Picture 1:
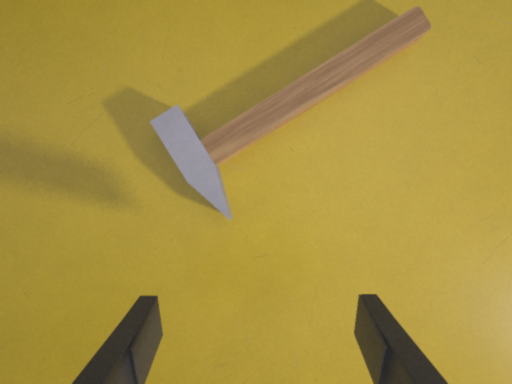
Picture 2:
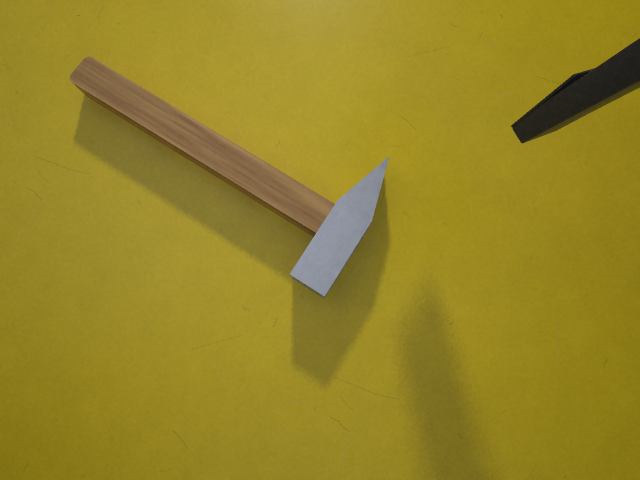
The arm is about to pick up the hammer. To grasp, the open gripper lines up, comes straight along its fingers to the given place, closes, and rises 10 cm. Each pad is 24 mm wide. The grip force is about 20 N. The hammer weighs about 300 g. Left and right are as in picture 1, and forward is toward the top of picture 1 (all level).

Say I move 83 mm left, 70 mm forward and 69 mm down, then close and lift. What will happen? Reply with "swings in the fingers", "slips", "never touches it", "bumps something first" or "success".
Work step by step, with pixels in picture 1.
Open fingertips: [76, 179] and [208, 178]
Their height above the table: 11 mm
Way in: a finger hits the hammer at [209, 201].
Answer: bumps something first
